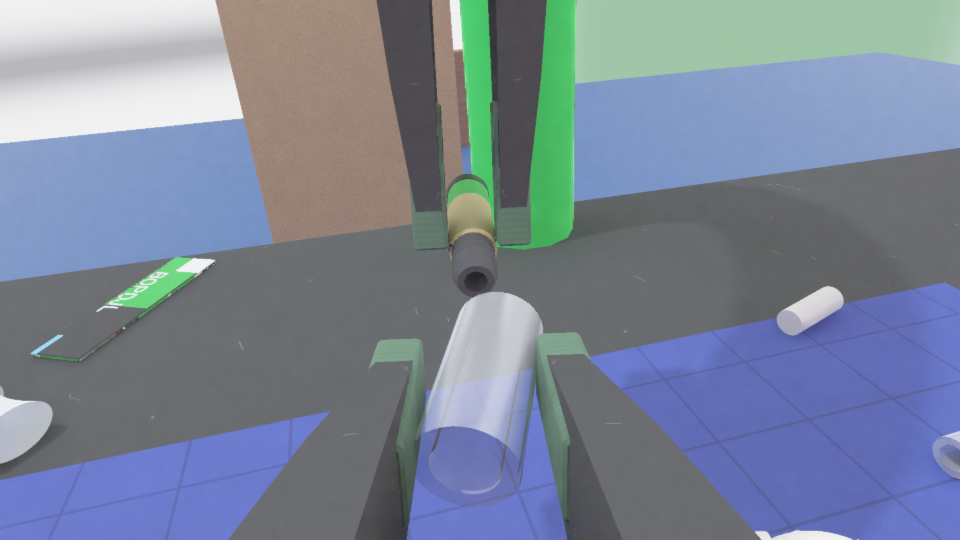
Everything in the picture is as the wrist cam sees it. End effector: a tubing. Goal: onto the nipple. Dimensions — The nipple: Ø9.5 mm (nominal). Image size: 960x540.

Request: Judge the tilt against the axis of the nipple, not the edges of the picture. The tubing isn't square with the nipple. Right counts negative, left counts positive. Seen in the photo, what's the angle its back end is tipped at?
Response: 13°

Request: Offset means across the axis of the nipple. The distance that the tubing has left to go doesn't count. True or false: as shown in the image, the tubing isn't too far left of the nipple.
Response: True

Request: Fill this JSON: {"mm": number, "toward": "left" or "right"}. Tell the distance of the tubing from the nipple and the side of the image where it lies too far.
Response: {"mm": 3.5, "toward": "right"}

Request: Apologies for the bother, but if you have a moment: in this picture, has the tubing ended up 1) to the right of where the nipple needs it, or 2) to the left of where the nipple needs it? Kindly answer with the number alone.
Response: 1
